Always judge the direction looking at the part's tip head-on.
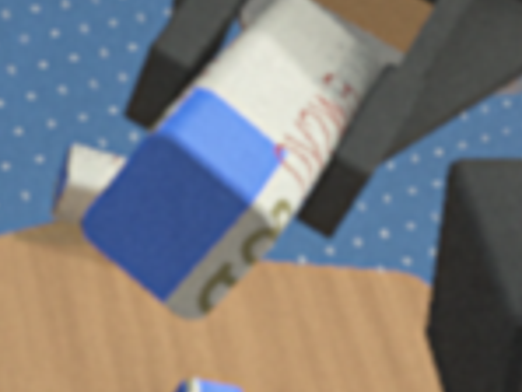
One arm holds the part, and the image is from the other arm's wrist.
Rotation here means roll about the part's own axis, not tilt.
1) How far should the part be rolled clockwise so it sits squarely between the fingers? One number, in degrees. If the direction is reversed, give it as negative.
-10
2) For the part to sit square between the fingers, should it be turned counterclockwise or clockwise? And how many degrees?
10 degrees counterclockwise
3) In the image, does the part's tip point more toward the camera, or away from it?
Toward
